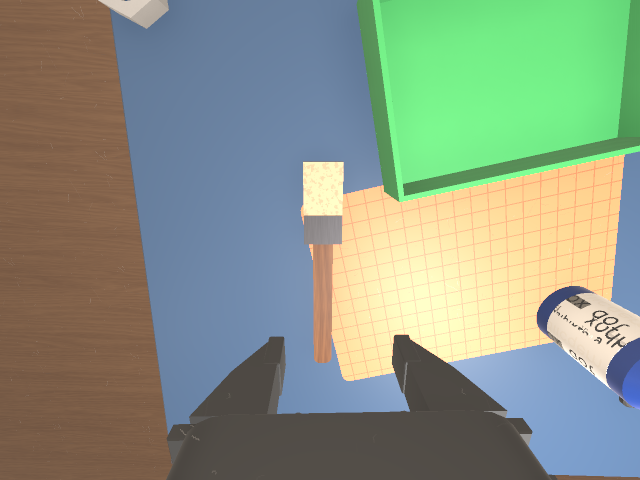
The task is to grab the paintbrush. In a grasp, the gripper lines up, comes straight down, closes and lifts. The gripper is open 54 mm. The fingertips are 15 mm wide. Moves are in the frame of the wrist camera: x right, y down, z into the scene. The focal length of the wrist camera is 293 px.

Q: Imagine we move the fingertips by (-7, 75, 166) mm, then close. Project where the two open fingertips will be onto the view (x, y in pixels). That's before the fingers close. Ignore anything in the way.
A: (297, 362) and (347, 361)

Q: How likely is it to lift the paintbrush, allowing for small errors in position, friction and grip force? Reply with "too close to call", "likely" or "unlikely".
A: unlikely

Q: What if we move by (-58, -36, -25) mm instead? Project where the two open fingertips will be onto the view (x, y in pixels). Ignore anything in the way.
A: (140, 287) and (269, 285)

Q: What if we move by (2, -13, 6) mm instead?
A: (290, 321) and (393, 319)

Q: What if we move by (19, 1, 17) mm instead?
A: (322, 342) and (418, 340)

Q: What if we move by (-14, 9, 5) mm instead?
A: (259, 366) and (363, 364)

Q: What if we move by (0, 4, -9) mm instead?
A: (282, 367) and (396, 365)

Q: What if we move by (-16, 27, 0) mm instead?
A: (254, 404) and (361, 402)

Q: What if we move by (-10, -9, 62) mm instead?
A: (281, 305) and (357, 304)
